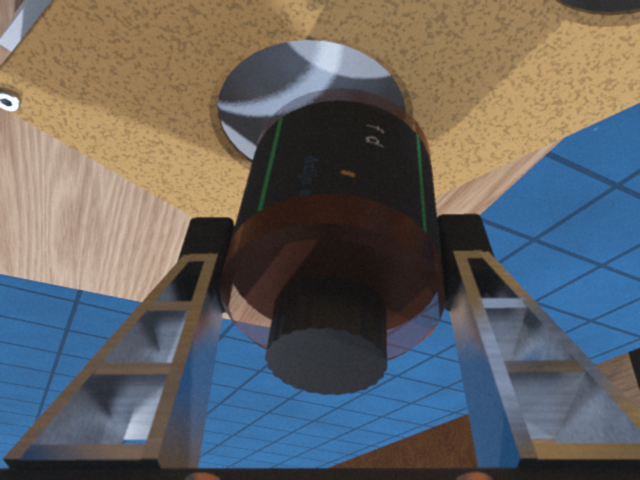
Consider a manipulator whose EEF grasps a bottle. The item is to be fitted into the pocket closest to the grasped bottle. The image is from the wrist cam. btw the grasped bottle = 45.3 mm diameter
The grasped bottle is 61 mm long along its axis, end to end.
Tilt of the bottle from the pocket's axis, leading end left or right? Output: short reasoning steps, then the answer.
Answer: Leading end at [342, 161]
50 mm back along its center line: [329, 314]
If it were straight, that would be at [340, 338]
The difference has a component of 12.2 px left
At about 4.87 px/mm, that's 12.2 / 4.87 = 2.5 mm
Its back end leans asin(2.5 / 50) = 3° that way, so its leading end points right
So: right
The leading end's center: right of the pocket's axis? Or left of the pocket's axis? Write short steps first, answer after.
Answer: Leading end at [342, 161], pocket at [311, 123]
Gap along the axis ≈ 9.2 mm
Pushed straight in, it lands at [343, 136]
Its miss has a component of 32.1 px right
Scale that way ≈ 3.72 px/mm
Offset = 32.1 / 3.72 = 8.6 mm
So: right
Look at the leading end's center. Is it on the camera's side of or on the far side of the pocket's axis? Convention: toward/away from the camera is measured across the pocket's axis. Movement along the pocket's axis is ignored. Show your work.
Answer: Leading end at [342, 161], pocket at [311, 123]
Gap along the axis ≈ 9.2 mm
Pushed straight in, it lands at [343, 136]
Its miss has a component of 11.7 px away from the camera
Scale that way ≈ 2.7 px/mm
Offset = 11.7 / 2.7 = 4.3 mm
So: far side
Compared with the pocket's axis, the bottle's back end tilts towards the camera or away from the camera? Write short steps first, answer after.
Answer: Leading end at [342, 161]
50 mm back along its center line: [329, 314]
If it were straight, that would be at [340, 338]
The difference has a component of 19.0 px towards the camera
At about 2.11 px/mm, that's 19.0 / 2.11 = 9.0 mm
Its back end leans asin(9.0 / 50) = 10° that way, so its leading end points away from the camera
So: towards
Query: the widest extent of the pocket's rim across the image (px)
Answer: 189
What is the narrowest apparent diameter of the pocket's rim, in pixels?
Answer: 139
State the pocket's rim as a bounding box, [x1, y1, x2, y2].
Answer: [217, 43, 405, 184]
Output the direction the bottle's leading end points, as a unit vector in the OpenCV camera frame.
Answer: [0.08, -0.71, 0.70]
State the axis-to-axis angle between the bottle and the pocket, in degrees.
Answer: 11
